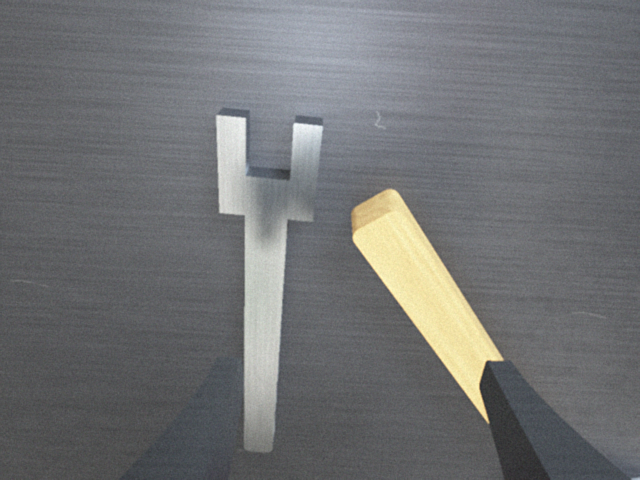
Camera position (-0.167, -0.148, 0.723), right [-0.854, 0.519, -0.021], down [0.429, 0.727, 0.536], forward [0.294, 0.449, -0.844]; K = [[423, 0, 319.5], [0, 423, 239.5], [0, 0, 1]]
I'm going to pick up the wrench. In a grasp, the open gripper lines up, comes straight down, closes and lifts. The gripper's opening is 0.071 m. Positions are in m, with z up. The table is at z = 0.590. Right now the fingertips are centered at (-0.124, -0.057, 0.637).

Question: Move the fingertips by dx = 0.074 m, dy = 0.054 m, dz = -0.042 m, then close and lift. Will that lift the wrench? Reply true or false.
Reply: true

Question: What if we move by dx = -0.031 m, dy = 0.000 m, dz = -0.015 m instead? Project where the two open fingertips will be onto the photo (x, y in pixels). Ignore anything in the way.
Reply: (331, 296) and (565, 298)

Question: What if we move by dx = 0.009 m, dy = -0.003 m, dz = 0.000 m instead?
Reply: (213, 374) and (449, 377)
